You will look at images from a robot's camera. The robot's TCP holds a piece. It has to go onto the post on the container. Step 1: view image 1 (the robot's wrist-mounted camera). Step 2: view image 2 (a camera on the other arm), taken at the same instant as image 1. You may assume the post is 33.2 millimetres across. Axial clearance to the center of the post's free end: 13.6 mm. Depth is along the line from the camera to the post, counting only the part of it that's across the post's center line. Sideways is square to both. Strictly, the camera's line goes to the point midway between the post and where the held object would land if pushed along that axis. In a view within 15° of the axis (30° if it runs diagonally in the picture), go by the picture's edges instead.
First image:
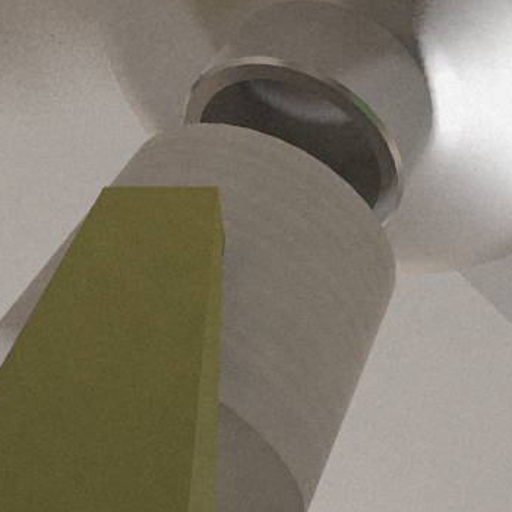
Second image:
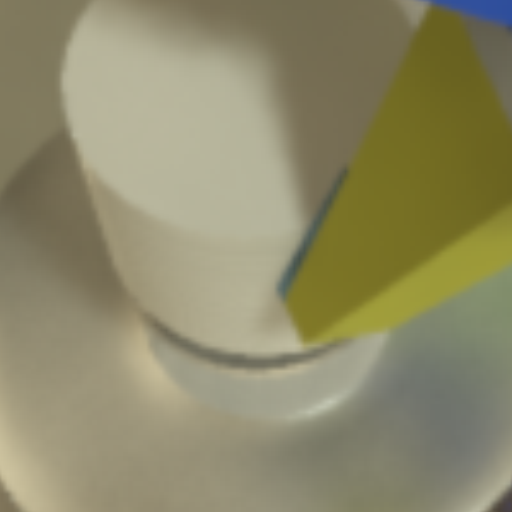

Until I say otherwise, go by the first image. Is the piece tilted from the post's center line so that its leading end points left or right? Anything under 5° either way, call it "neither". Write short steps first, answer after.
Leading end at (256, 239)
10 mm back along its center line: (223, 296)
If it were straight, that would be at (222, 297)
The difference has a component of 0.2 px right
At about 8.31 px/mm, that's 0.2 / 8.31 = 0.0 mm
Its back end leans asin(0.0 / 10) = 0° that way
So: neither
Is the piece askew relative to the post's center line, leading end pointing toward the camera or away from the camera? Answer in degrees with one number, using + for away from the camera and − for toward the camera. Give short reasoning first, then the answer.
If it were straight, the piece would be seen about 53° from end-on
It's seen about 53° from end-on
Its back end leans 53 - 53 = 0°
So: 0
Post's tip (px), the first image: (287, 161)
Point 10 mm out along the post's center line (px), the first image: (258, 209)
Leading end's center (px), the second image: (267, 215)
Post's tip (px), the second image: (260, 256)
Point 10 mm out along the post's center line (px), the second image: (254, 221)
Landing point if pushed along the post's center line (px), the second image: (274, 263)
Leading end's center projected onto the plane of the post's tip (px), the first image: (296, 171)
